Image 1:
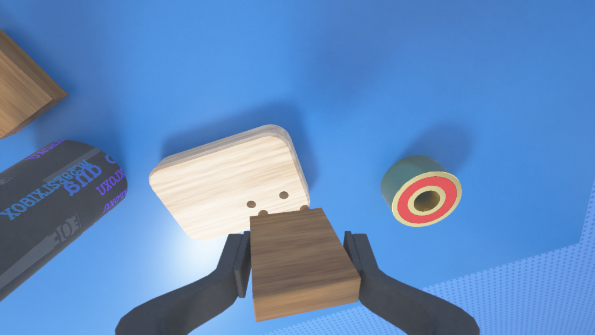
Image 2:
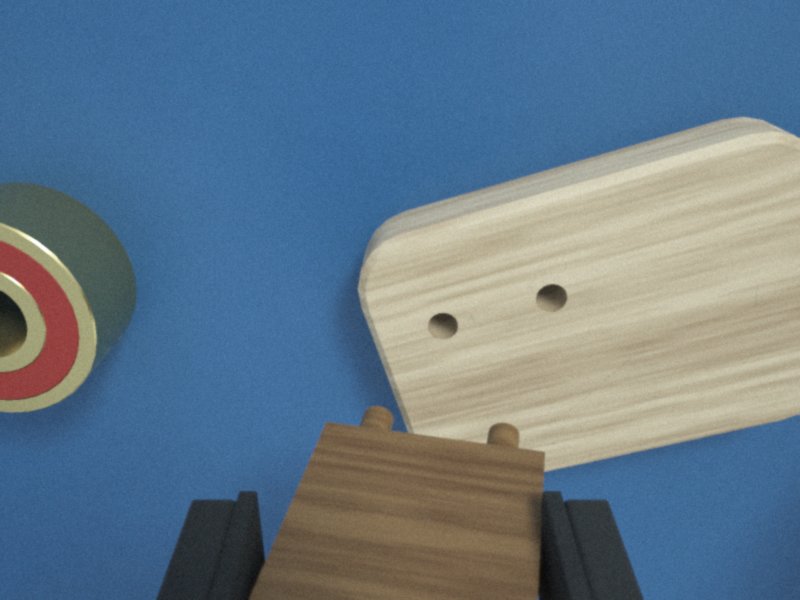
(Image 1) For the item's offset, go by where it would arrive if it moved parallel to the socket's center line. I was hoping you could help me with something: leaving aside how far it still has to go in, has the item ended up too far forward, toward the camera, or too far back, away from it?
forward

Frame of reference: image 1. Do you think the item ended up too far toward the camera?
Yes

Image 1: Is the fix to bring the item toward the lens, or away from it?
Away from the lens, 11 mm.

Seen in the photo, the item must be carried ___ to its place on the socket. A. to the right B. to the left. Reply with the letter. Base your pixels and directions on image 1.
B

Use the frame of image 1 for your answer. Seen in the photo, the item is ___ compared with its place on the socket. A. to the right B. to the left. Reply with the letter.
A

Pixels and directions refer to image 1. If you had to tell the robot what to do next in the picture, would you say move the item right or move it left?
I'd say move it left.

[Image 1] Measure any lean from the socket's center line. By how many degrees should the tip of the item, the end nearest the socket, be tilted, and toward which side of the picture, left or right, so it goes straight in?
9° to the right

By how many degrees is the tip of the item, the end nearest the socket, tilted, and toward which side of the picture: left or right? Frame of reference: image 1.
9° to the left

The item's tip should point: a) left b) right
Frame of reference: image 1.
b

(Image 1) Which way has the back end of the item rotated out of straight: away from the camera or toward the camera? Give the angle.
Toward the camera, 8°

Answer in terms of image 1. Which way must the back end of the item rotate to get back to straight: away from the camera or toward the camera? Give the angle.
Away from the camera, 8°

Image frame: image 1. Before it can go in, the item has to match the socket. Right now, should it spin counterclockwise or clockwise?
counterclockwise

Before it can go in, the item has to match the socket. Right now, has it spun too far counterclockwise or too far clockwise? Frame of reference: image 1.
clockwise
